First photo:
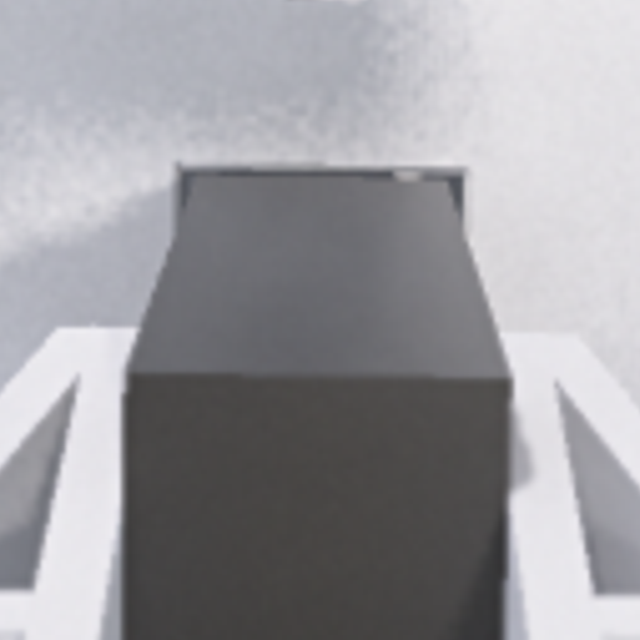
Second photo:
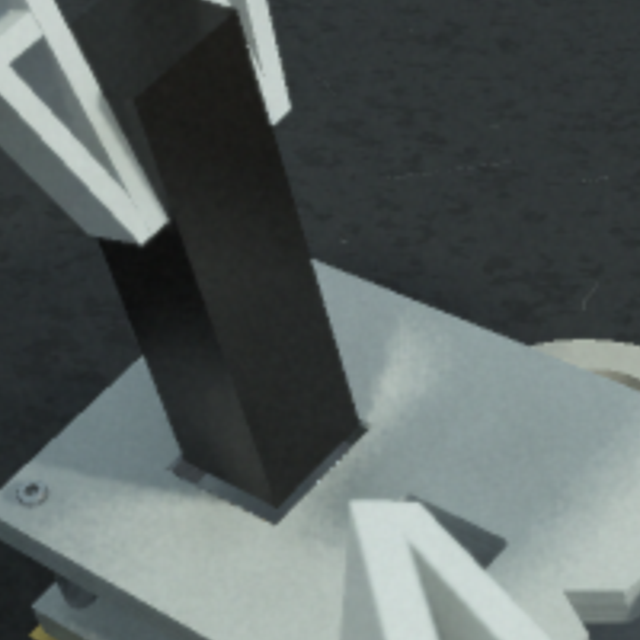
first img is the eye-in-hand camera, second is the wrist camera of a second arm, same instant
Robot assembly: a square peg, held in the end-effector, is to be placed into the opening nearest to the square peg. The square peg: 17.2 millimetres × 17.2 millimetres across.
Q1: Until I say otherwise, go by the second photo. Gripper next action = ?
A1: Move the square peg 1 mm away from the viewer. Then guide it straight in.
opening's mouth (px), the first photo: (321, 310)
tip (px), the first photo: (320, 299)
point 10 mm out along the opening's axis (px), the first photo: (321, 338)
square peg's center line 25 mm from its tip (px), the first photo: (319, 372)
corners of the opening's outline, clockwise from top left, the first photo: (181, 169), (464, 174), (457, 447), (180, 444)
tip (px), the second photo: (271, 442)
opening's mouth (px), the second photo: (268, 447)
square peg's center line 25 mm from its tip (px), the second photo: (225, 307)
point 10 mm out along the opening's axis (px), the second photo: (250, 396)
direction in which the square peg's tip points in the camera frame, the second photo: [0.25, 0.66, 0.70]
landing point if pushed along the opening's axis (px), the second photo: (274, 450)
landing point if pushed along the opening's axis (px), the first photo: (320, 295)
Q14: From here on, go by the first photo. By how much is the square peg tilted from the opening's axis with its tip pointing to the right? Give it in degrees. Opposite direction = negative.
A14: 0
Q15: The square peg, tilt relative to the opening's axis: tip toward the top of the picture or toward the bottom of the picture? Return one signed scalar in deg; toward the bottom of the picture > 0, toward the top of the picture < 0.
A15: 0
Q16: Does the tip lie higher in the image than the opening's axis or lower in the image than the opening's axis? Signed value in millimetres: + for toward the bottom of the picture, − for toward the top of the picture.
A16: -1
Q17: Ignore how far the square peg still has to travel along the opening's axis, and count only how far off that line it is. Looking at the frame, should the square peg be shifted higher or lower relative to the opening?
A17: Lower
